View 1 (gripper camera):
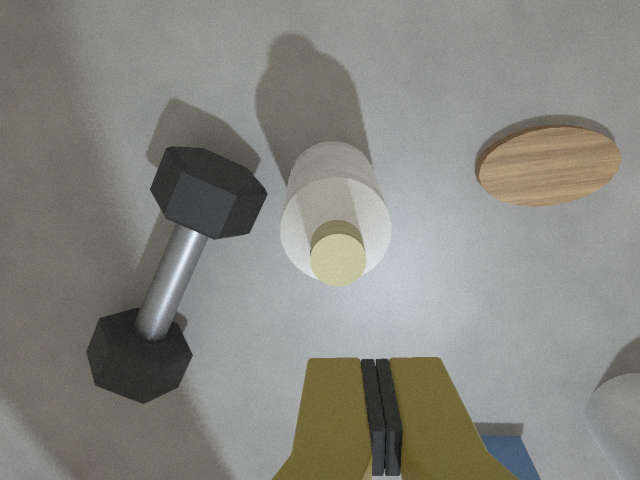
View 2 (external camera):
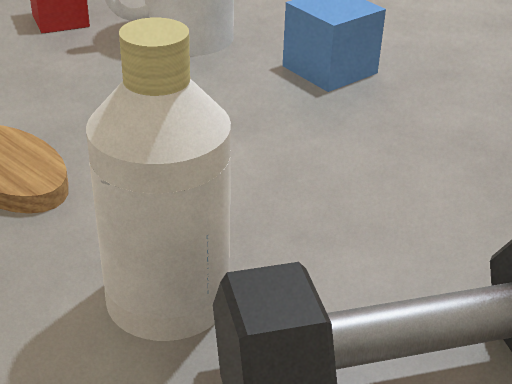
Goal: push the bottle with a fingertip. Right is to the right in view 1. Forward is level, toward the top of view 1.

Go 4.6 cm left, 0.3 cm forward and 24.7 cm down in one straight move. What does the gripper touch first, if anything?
Nothing
